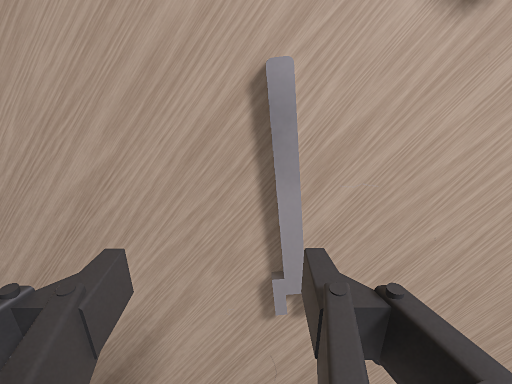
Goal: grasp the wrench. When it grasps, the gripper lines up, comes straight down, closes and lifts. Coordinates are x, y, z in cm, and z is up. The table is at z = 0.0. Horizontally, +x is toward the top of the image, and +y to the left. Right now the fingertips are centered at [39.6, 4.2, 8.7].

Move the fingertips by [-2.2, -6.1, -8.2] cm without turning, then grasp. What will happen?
A finger hits the wrench on the way in.

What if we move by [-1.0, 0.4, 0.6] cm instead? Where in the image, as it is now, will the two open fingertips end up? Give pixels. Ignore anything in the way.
[115, 307] and [291, 307]

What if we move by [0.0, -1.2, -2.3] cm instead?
[179, 236] and [323, 236]
